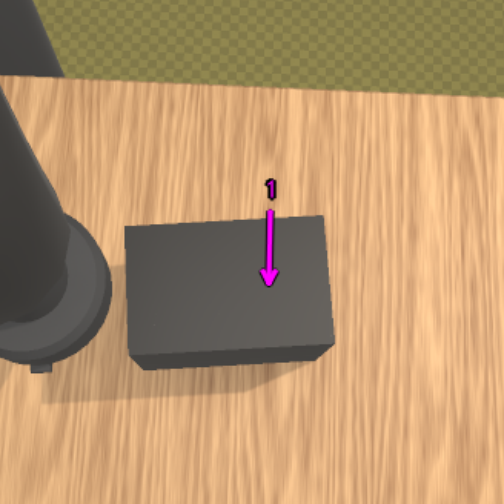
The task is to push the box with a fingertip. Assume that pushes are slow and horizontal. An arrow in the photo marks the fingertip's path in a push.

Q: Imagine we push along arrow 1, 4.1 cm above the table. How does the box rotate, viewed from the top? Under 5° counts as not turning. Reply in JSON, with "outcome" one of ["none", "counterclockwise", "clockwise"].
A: {"outcome": "clockwise"}
